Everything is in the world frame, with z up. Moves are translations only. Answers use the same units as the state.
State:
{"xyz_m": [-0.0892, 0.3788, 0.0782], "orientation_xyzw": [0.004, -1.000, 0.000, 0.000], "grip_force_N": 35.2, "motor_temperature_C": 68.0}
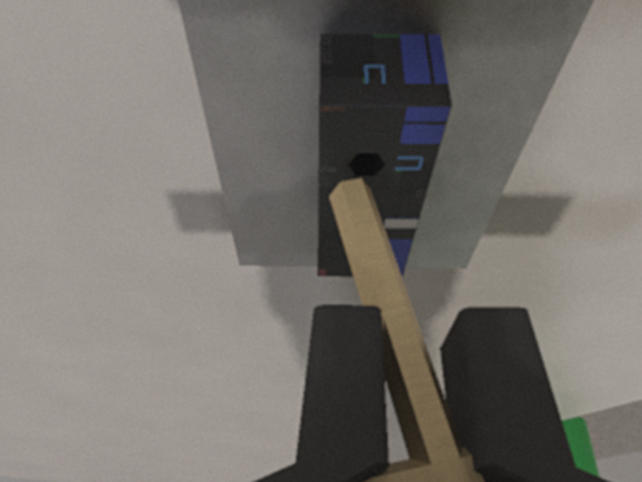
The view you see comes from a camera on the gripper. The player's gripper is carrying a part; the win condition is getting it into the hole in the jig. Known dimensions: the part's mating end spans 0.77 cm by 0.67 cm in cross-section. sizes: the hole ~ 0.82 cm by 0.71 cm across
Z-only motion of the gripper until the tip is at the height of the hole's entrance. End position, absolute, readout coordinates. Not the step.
[-0.0892, 0.3788, 0.0645]
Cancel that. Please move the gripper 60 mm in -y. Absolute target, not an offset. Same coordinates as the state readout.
[-0.0892, 0.3188, 0.0782]
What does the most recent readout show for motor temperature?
68.0 C
